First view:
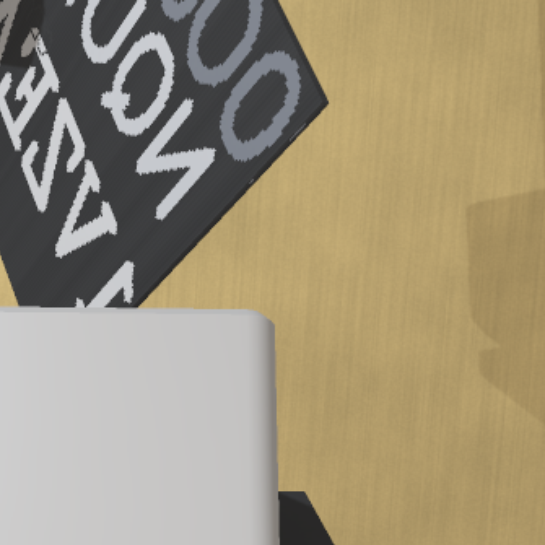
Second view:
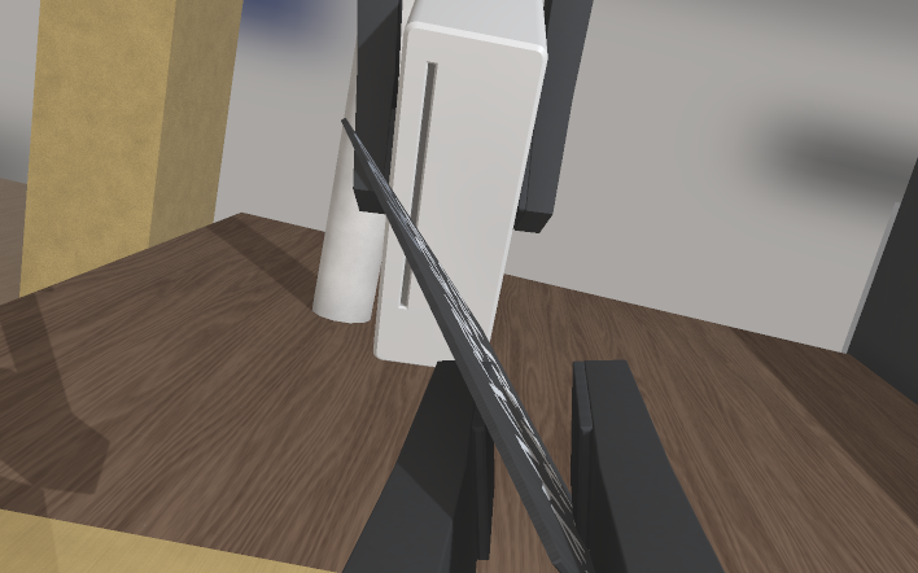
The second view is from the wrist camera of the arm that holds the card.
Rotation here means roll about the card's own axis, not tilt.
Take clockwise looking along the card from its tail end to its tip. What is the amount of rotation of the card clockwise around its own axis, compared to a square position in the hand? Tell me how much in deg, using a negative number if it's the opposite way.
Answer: -22

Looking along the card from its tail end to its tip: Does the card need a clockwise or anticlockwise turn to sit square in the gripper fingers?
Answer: Clockwise

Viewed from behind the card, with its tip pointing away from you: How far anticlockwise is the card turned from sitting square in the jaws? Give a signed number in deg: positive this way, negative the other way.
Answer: 22

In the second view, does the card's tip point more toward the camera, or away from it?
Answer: Away
